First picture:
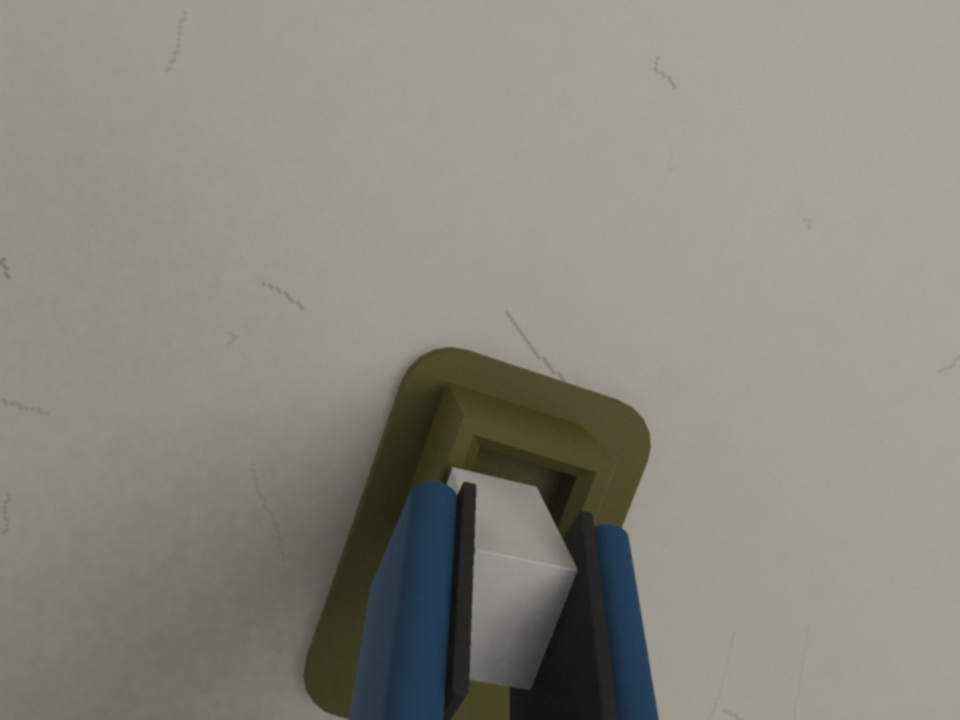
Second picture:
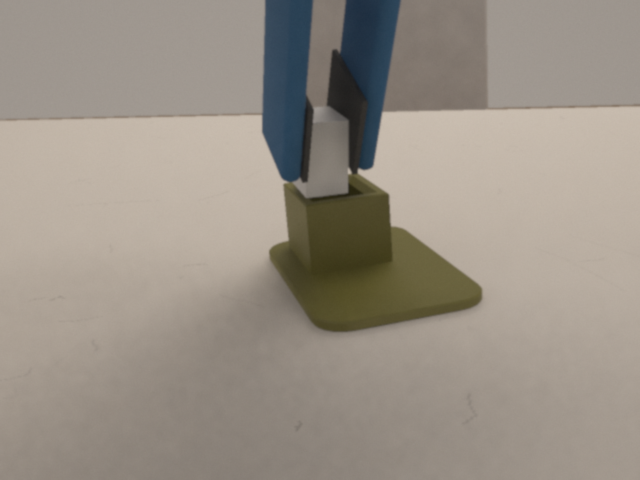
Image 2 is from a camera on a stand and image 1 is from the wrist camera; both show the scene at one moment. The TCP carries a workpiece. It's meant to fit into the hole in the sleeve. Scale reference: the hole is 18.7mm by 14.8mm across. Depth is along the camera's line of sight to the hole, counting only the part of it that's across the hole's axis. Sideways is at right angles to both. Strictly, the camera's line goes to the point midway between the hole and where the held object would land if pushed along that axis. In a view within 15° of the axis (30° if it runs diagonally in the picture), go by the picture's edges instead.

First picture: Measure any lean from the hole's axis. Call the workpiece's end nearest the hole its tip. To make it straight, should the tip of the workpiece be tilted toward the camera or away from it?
The tip should be tilted 6° away from the camera.

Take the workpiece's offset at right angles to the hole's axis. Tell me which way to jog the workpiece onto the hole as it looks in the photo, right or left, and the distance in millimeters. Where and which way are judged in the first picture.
Right, 4.1 millimeters

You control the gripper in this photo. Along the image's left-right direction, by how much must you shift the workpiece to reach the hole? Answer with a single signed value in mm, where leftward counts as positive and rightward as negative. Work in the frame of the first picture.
-4.1 mm

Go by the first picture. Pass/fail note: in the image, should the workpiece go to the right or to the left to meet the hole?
To the right

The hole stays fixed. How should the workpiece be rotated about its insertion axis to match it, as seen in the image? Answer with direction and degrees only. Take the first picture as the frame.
clockwise 3 degrees

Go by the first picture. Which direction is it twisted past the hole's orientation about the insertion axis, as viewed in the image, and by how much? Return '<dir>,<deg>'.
counterclockwise,3

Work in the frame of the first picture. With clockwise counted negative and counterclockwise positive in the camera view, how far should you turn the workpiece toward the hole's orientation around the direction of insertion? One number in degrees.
-3°

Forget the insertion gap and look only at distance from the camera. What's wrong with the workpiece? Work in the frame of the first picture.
Too close to the camera.
